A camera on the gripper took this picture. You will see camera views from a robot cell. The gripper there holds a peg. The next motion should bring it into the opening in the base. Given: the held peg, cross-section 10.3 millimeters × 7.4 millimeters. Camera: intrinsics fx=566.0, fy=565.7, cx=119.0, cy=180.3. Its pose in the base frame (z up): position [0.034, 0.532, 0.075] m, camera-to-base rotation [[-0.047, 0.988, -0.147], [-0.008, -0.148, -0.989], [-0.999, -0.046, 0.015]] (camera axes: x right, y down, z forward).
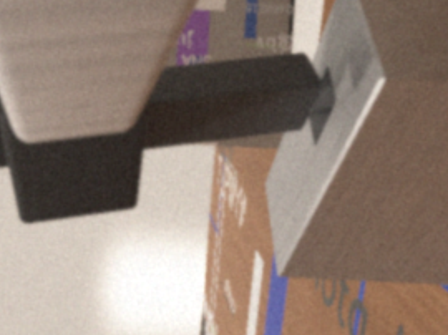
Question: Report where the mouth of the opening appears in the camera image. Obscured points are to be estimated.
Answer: (321, 106)

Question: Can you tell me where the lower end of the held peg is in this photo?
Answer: (306, 91)

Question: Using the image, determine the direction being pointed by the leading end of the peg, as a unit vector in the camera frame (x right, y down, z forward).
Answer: [0.98, -0.13, 0.13]

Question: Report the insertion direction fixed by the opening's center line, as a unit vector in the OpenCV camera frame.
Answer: [1.00, 0.05, -0.01]

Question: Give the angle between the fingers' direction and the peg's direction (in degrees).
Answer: 90.0 deg

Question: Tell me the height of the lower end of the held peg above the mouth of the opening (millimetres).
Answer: 3.1 mm

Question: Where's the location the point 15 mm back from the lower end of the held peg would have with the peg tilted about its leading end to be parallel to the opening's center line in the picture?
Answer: (207, 87)

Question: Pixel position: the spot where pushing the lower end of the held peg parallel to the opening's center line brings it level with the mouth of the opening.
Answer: (327, 92)

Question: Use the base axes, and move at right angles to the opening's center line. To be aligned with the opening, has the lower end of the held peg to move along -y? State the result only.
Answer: yes

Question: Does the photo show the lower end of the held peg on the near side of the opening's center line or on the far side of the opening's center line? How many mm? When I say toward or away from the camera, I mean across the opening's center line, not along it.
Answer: near side, 2.1 mm

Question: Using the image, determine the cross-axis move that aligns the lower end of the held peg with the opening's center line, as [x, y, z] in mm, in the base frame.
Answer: [1.4, -2.7, 0.0]

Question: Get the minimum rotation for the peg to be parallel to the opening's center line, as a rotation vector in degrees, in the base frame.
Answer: [7, -11, 0]

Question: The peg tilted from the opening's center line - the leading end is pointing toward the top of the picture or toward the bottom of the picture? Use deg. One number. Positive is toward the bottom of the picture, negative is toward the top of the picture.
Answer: -8.6

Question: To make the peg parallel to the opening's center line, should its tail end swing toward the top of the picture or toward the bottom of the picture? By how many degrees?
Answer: up, 8.6 deg

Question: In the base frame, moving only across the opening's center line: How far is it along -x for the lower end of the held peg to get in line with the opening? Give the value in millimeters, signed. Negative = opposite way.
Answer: -1.4

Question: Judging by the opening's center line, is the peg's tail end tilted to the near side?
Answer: yes
